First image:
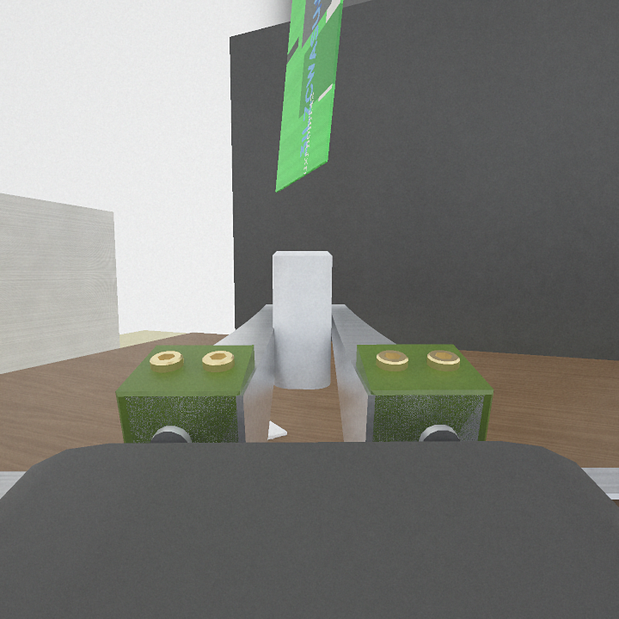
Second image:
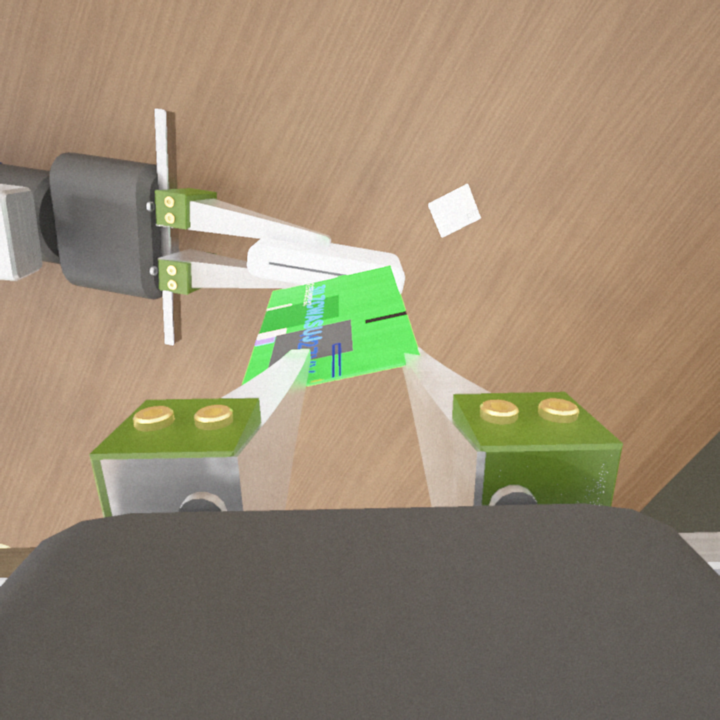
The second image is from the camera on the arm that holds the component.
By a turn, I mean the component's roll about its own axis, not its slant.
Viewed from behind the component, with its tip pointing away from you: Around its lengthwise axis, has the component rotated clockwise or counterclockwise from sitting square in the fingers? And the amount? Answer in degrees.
counterclockwise, 11.7 degrees
